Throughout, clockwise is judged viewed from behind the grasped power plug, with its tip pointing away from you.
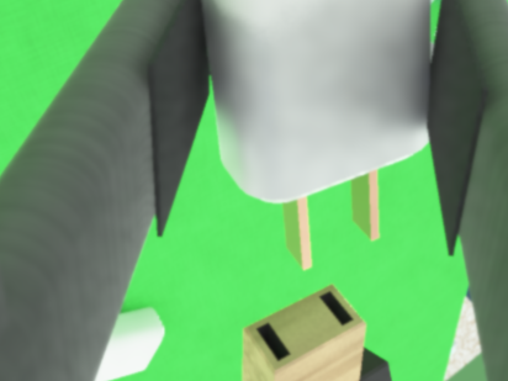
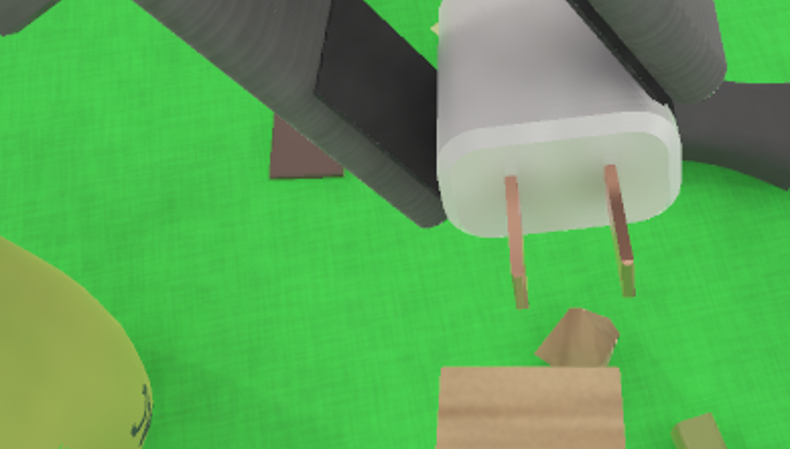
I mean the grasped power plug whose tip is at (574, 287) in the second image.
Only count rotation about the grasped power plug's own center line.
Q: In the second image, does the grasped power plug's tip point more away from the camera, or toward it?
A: Toward
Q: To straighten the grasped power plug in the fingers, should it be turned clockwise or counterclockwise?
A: Clockwise
